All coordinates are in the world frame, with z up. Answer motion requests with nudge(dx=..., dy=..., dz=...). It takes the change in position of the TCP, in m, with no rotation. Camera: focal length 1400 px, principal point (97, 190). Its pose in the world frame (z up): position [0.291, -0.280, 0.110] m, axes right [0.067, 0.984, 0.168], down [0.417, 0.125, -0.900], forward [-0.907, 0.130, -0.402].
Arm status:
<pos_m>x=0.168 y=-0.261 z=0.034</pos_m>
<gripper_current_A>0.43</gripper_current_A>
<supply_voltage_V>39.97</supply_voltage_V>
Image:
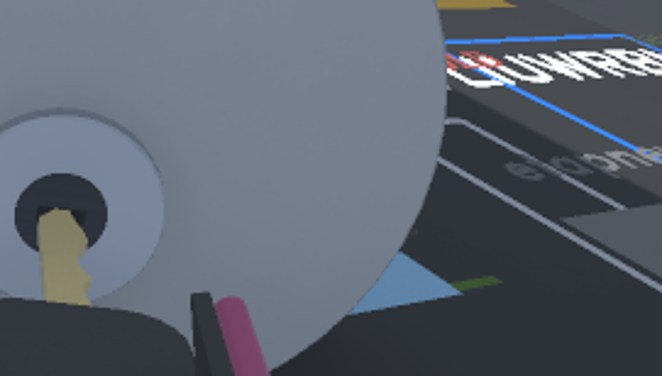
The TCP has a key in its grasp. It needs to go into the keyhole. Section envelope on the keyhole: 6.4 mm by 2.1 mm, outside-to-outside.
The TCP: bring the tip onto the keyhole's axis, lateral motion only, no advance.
nudge(dx=0.000, dy=0.000, dz=0.000)
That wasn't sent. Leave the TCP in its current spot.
nudge(dx=0.000, dy=0.000, dz=0.000)
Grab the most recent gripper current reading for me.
0.43 A
